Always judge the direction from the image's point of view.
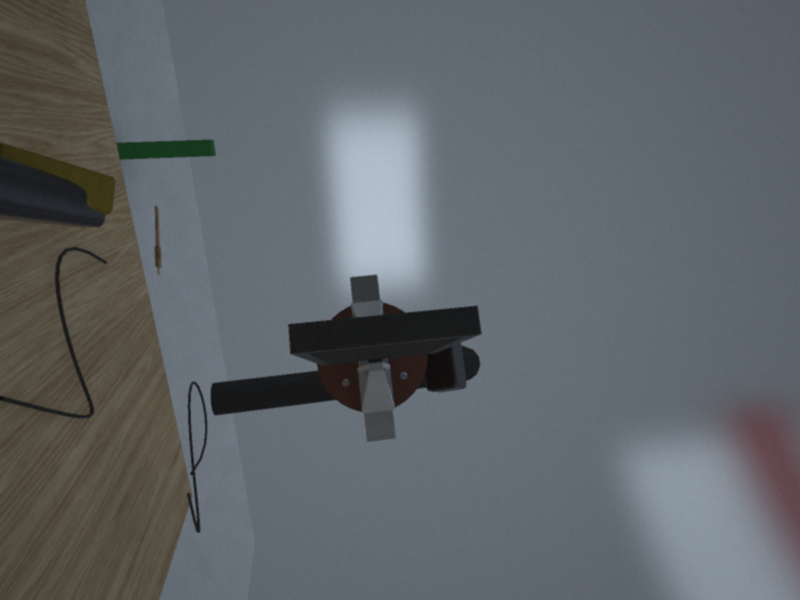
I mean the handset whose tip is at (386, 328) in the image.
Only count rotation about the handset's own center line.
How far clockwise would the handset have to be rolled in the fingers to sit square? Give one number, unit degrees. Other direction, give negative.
-1

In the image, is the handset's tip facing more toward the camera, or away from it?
Toward
